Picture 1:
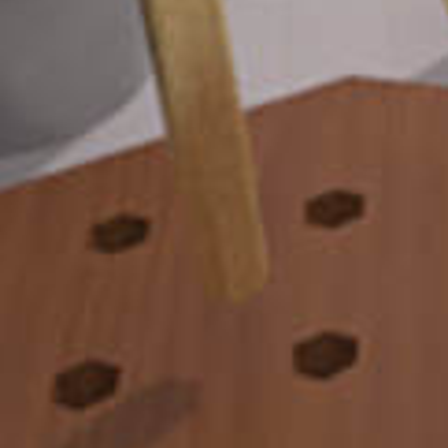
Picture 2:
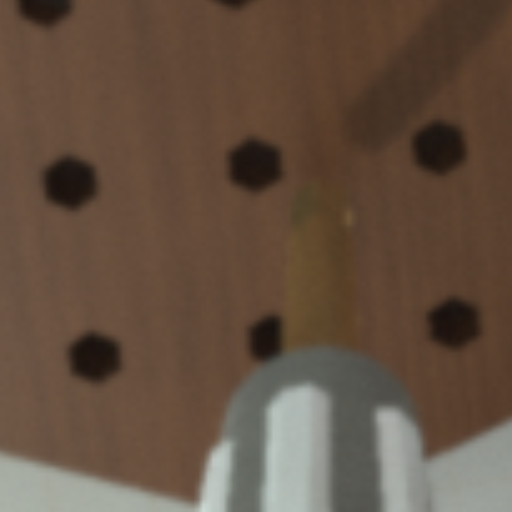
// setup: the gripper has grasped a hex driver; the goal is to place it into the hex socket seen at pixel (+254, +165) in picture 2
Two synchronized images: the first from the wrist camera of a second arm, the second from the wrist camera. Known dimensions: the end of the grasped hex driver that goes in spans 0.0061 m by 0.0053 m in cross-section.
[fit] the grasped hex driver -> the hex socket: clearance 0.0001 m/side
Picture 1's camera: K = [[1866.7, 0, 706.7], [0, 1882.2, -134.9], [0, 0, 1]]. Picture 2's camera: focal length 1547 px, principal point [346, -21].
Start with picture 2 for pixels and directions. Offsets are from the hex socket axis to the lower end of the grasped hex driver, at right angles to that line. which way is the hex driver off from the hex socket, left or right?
right

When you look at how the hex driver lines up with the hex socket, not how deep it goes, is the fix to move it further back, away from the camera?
No

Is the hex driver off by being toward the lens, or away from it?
Away from the lens, 1.8 mm.

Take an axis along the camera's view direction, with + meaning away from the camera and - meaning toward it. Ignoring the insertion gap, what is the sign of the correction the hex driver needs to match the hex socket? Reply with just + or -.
-
